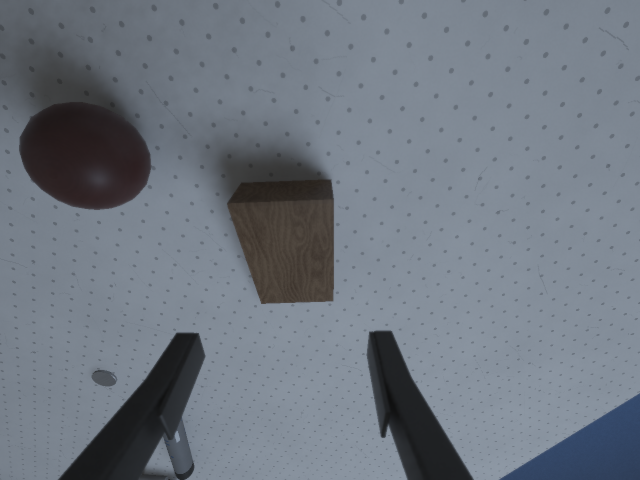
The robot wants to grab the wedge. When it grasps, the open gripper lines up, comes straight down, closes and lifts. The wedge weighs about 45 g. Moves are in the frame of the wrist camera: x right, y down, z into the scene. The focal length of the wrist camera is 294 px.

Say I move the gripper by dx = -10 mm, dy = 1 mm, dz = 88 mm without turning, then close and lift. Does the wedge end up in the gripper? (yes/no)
no

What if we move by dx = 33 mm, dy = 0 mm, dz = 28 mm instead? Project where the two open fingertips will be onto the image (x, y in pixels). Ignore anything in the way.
(299, 322) and (429, 321)

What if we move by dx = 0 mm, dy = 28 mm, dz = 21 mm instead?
(221, 393) and (359, 391)

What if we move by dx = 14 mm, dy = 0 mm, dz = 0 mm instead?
(242, 344) and (407, 343)

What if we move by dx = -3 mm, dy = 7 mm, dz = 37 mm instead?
(227, 332) and (350, 331)

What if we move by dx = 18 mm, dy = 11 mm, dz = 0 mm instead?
(251, 375) and (416, 374)

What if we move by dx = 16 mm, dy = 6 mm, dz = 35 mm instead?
(265, 331) and (390, 330)

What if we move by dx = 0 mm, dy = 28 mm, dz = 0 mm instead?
(202, 420) and (367, 418)
